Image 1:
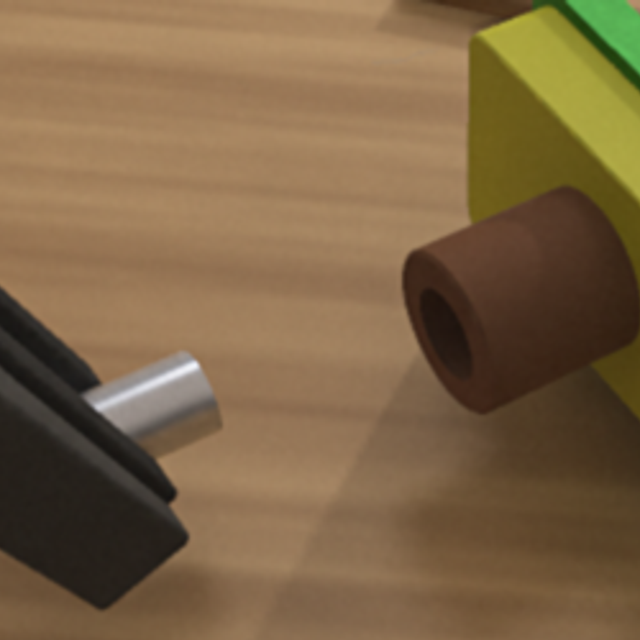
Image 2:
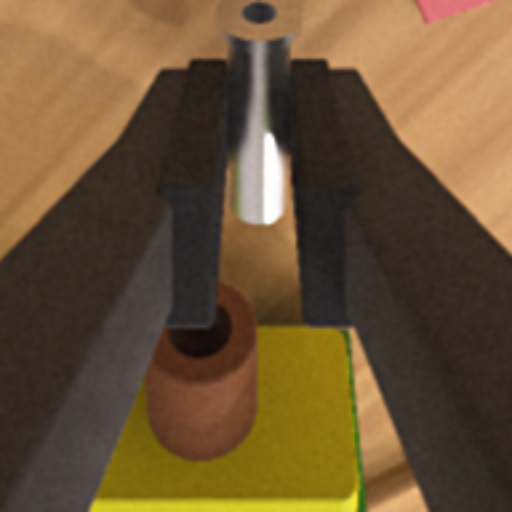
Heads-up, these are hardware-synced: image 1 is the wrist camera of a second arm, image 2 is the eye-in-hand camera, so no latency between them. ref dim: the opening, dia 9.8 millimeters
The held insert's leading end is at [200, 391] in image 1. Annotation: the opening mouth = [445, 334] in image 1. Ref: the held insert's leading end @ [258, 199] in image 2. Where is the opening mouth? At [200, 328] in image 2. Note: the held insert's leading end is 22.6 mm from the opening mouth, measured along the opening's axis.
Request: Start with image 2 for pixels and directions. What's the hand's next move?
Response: Shift the held insert 9 mm left and 3 mm towards the camera. Then guide it straight in.
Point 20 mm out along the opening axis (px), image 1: [265, 417]
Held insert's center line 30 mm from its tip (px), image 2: [259, 30]
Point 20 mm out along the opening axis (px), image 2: [196, 230]
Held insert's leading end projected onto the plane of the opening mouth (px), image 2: [257, 309]
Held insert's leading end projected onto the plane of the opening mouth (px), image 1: [400, 302]
